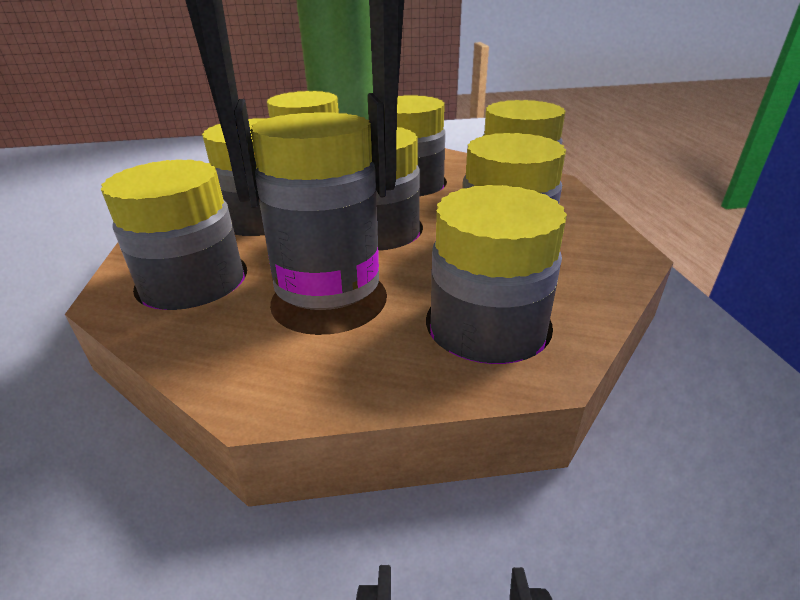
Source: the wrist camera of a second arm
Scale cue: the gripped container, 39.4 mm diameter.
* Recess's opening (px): [329, 298]
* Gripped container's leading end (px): [327, 284]
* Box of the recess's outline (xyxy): [270, 268, 386, 334]
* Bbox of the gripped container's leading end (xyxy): [280, 263, 373, 309]
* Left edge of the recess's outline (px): [270, 305]
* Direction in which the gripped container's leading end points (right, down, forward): [0.01, 0.85, 0.53]
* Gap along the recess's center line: 1.5 mm
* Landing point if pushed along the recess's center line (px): [327, 287]
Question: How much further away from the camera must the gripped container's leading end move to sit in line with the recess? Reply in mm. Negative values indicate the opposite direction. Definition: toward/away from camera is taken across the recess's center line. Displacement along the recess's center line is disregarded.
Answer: -7.1
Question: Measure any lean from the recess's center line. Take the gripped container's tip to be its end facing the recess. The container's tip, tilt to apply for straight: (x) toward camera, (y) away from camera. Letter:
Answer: y
